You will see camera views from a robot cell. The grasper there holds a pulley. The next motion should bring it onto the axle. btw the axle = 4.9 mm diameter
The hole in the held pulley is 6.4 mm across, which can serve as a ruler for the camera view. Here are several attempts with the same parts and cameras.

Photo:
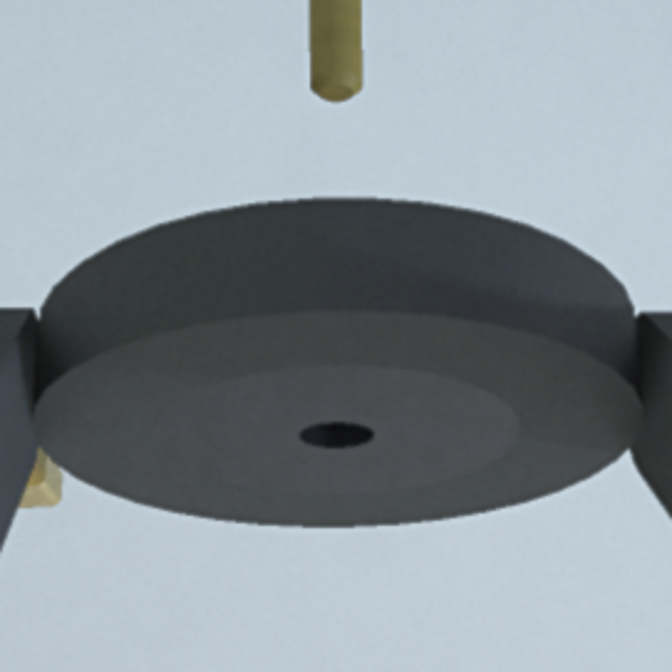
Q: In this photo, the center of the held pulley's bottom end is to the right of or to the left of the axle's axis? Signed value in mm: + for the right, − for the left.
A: -0.4
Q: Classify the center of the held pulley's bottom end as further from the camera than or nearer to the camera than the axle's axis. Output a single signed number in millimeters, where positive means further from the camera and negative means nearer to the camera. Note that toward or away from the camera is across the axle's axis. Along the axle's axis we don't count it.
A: 0.3
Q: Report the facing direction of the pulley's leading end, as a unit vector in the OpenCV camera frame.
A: [0.00, -0.92, 0.40]

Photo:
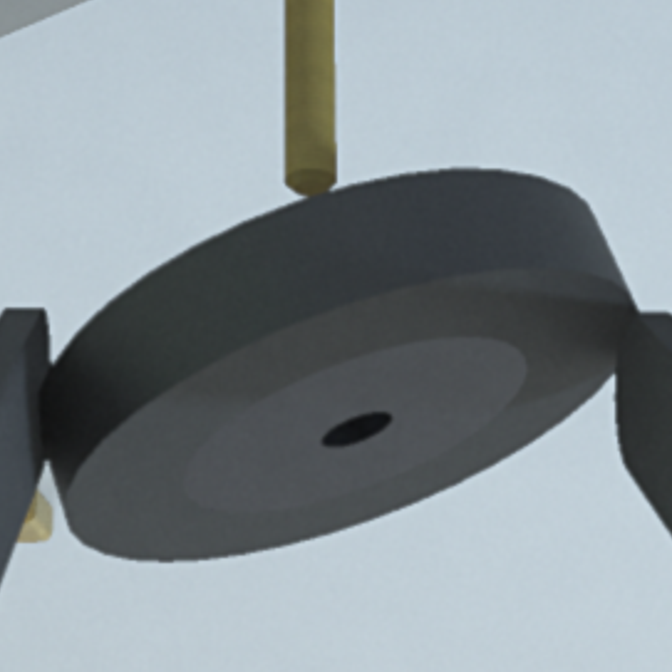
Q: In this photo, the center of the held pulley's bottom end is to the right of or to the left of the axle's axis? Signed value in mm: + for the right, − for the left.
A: 0.6
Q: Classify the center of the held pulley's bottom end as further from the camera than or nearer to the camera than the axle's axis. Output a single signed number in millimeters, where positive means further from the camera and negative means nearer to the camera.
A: -4.6
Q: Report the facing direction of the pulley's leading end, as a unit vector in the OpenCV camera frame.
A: [-0.32, -0.86, 0.40]

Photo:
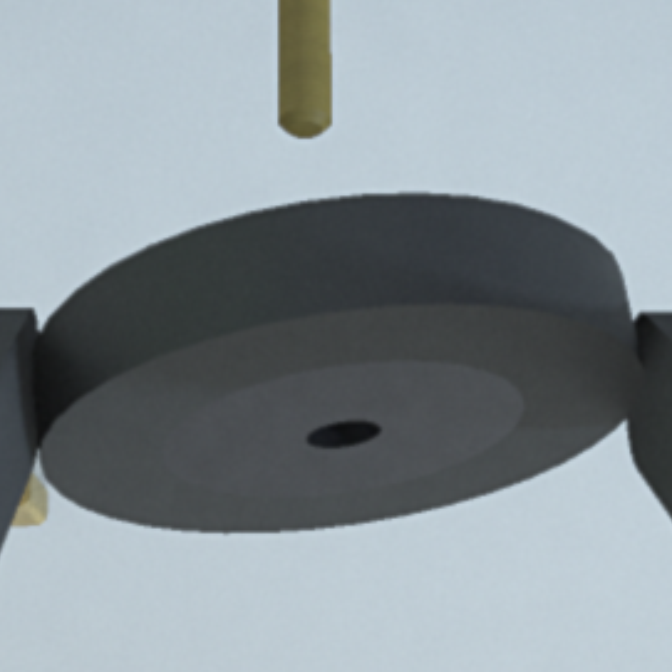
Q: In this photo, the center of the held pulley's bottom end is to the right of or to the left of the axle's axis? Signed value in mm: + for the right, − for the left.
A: 1.8
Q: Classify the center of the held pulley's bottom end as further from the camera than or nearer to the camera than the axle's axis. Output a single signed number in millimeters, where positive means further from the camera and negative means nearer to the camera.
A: 2.1
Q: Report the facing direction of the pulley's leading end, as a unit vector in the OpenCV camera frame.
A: [-0.13, -0.91, 0.40]

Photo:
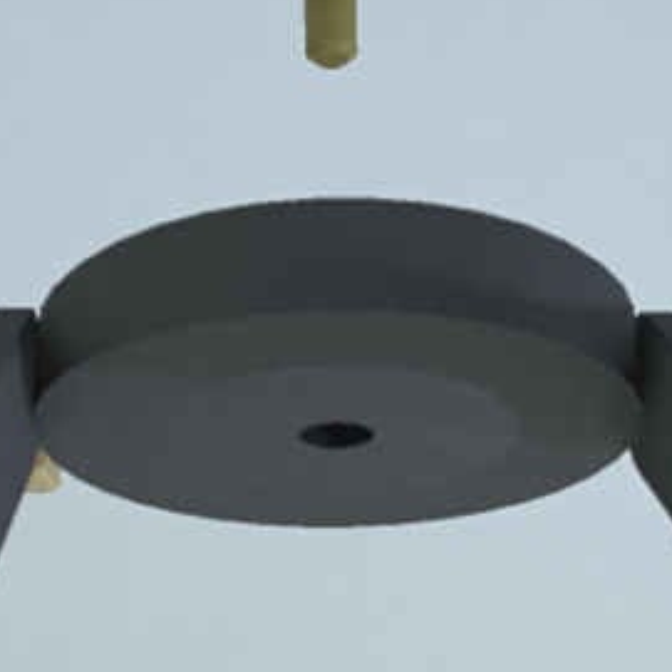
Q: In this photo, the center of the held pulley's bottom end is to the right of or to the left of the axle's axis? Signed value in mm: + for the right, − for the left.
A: 0.0
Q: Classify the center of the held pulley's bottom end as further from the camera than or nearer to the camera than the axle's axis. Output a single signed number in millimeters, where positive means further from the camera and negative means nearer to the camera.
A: 0.0
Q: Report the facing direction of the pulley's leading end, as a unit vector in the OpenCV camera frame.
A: [0.00, -0.92, 0.40]

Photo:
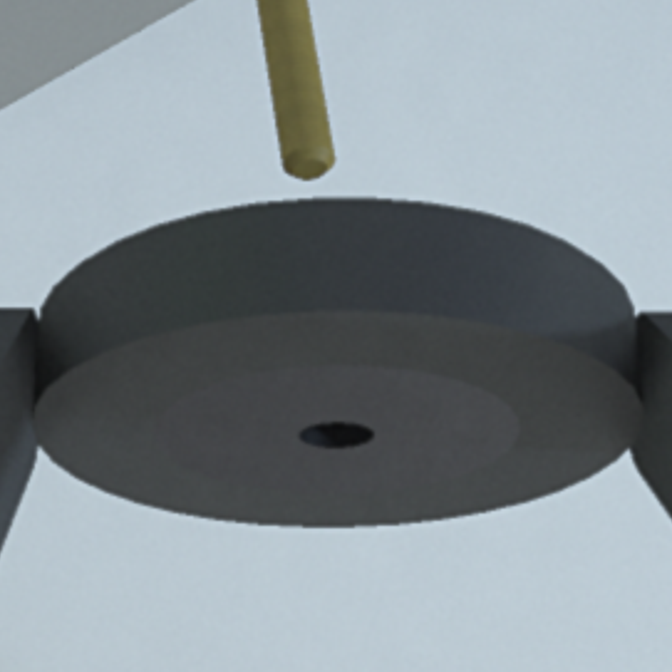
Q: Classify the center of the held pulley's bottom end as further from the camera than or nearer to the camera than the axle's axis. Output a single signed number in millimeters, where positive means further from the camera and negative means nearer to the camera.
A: 1.4
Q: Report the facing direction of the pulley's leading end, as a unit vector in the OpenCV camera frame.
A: [0.00, -0.92, 0.40]
